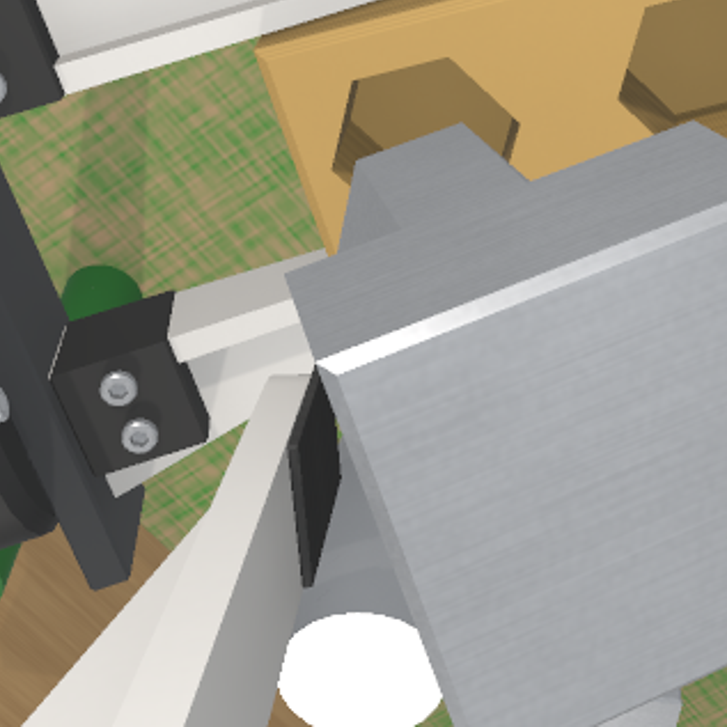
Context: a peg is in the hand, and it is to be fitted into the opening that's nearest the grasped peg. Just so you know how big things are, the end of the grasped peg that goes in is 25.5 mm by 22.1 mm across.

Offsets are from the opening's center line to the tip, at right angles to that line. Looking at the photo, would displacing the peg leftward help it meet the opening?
Yes

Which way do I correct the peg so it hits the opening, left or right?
left

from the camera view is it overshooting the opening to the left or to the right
to the right

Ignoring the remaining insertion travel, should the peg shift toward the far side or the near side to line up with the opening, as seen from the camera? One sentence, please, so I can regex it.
It should shift toward the far side.

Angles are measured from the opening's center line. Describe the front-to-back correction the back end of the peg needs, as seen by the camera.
Leaning away from the camera

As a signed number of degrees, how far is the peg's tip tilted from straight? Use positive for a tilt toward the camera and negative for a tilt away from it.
-12°

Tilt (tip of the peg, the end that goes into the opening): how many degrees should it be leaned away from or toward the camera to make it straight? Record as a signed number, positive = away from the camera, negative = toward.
-12°

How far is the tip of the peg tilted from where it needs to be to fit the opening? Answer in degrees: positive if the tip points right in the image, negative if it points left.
-14°

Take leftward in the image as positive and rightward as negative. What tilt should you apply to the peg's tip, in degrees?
-14°
